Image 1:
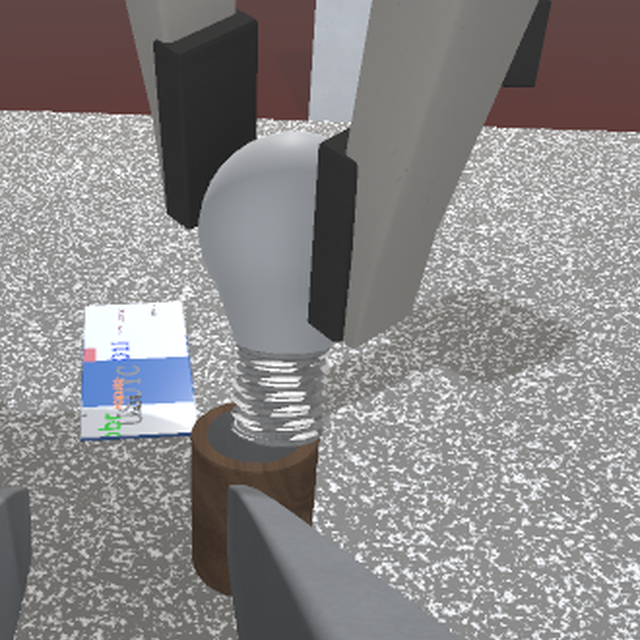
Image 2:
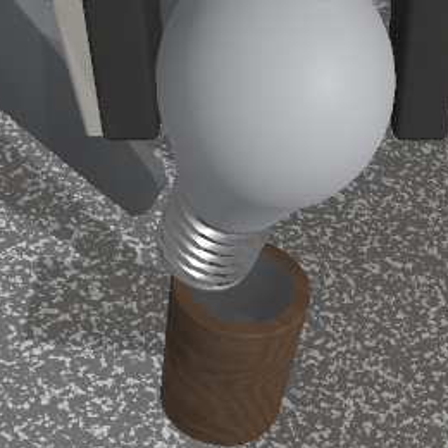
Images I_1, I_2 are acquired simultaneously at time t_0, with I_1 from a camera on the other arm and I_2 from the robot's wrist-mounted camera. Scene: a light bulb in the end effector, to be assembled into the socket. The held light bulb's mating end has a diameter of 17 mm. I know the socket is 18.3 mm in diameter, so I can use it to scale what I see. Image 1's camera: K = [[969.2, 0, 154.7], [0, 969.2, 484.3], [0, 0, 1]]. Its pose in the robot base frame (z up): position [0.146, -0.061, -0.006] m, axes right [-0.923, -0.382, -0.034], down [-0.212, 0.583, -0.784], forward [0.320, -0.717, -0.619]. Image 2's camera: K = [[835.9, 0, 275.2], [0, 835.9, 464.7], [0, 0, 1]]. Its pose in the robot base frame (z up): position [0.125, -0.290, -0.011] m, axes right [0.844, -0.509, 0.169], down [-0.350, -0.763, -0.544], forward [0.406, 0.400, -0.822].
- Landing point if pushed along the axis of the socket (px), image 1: [275, 453]
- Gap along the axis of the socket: 5.0 mm
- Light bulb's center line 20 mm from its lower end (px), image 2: [238, 170]
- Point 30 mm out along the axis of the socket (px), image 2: [270, 130]
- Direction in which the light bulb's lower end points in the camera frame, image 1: [-0.01, 0.91, 0.41]
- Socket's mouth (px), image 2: [242, 282]

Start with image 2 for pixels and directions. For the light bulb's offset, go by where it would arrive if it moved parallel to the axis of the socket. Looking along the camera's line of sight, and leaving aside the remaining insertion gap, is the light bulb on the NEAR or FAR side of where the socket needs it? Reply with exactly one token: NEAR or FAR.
FAR

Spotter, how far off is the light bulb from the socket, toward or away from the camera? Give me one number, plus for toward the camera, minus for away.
-0.6 mm
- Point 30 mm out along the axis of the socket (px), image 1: [260, 290]
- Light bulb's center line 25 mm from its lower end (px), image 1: [286, 294]

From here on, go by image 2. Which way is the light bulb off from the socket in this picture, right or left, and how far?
Left, 7.3 mm
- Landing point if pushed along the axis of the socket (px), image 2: [200, 272]
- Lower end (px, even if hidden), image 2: [203, 250]

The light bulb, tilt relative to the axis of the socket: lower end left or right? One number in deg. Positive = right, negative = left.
-11

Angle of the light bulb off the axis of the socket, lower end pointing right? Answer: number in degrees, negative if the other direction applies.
-11
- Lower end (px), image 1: [276, 431]
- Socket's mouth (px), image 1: [254, 434]

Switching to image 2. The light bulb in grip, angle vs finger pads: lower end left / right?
Left

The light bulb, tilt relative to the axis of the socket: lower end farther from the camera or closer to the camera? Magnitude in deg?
10 deg farther

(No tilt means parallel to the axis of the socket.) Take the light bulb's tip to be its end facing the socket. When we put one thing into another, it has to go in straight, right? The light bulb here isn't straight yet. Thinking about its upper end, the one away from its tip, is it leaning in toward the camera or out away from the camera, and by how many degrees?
In toward the camera, 10 degrees.

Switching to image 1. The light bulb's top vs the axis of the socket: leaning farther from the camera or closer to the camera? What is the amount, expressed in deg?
14 deg farther

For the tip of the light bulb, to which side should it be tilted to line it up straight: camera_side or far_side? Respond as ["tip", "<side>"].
["tip", "far_side"]

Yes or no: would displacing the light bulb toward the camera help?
No

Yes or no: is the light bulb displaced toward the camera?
Yes
